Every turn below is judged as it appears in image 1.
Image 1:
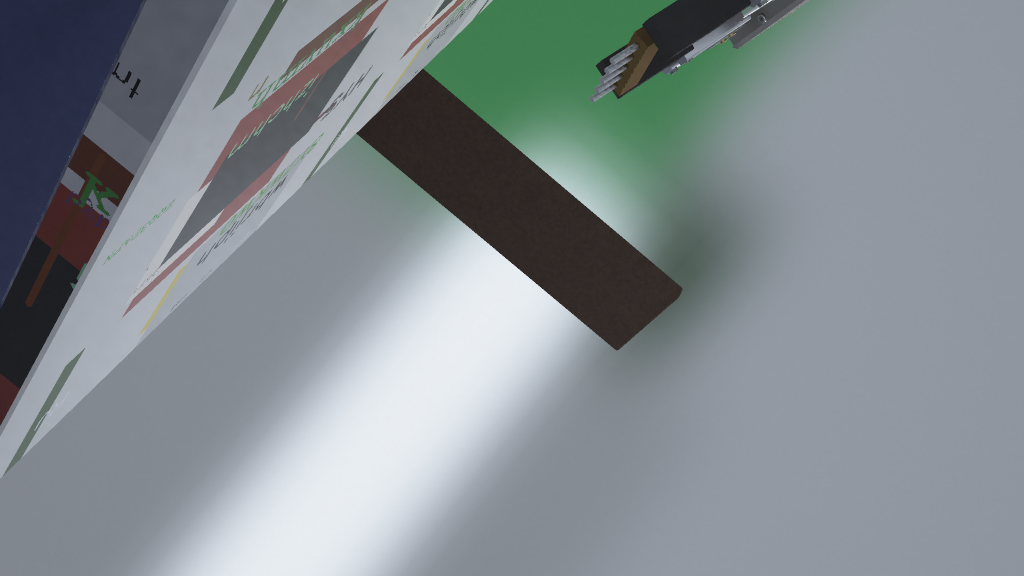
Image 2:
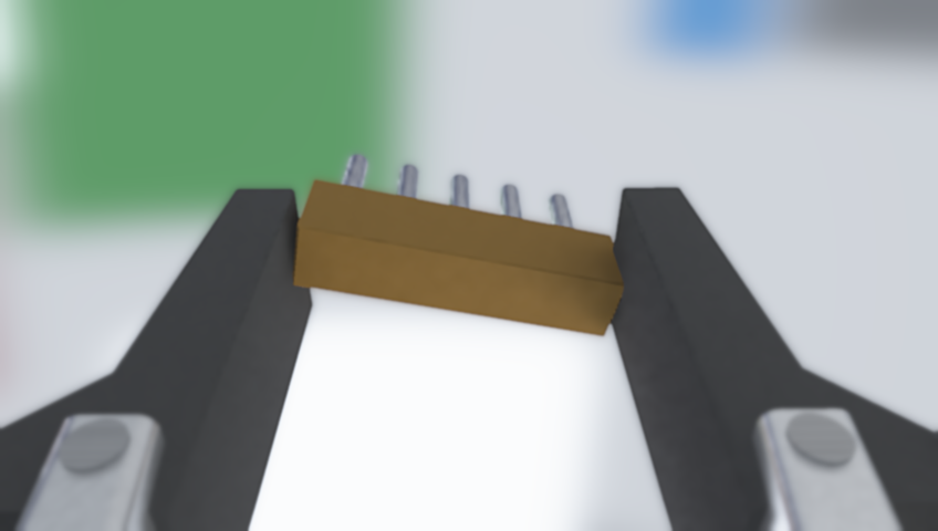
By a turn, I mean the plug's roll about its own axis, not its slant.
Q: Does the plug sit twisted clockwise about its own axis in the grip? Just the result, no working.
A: No
